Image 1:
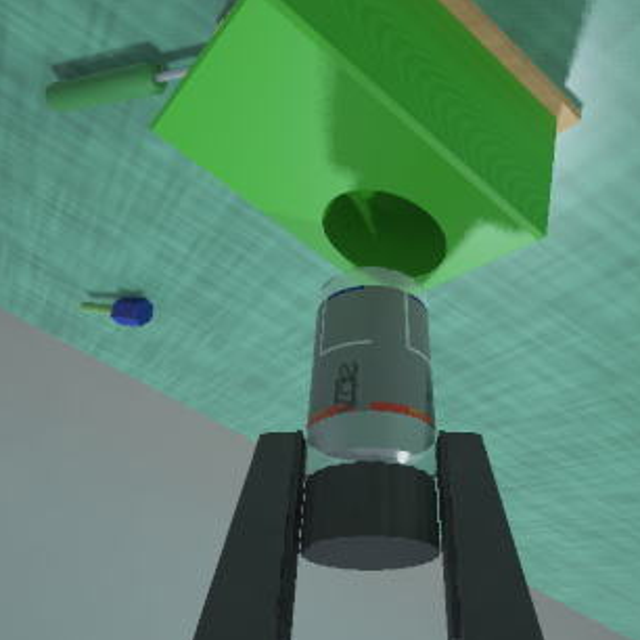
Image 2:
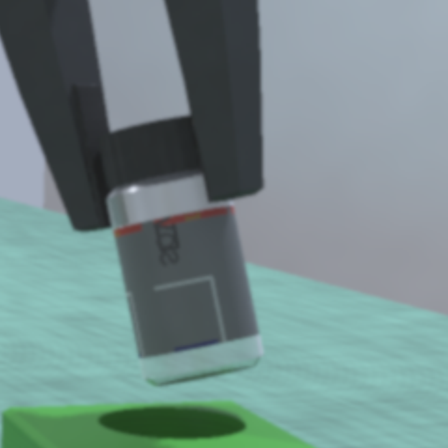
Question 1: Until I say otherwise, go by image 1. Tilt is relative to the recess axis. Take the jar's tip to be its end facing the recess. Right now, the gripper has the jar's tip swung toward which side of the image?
Left
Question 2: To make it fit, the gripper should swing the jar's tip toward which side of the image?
Right
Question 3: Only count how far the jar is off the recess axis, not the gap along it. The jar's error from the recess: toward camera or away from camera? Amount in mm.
Away from camera, 13 mm.
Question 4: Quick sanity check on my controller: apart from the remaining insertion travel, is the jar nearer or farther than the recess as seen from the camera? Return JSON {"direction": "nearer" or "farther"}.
{"direction": "farther"}
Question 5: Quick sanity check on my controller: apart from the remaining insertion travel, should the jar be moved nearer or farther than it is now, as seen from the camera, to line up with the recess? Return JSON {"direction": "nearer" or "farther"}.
{"direction": "nearer"}
